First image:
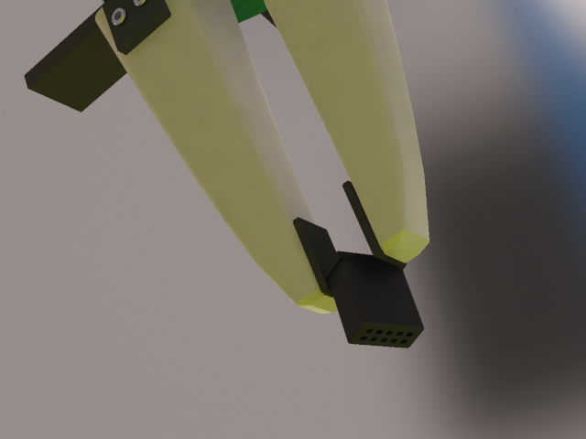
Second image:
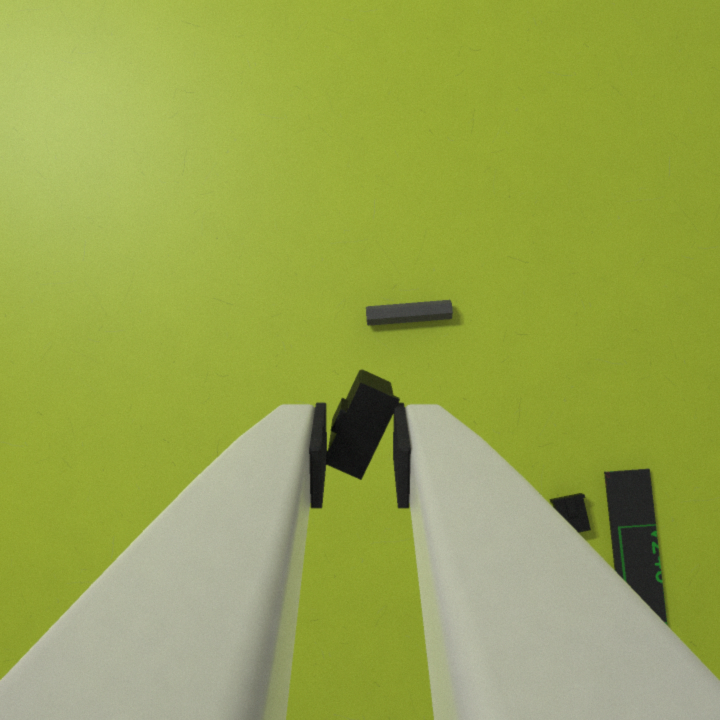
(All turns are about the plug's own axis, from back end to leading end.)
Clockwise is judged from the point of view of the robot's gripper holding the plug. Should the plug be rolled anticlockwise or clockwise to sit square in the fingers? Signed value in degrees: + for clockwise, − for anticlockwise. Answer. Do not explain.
-25
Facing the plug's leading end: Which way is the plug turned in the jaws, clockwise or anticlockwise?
Anticlockwise
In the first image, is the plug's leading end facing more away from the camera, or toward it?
Toward
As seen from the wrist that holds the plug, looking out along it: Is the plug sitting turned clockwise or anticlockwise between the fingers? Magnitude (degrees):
25° clockwise
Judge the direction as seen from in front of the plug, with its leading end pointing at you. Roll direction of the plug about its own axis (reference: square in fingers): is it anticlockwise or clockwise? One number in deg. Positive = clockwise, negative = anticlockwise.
-25
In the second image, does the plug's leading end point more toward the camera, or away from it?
Away
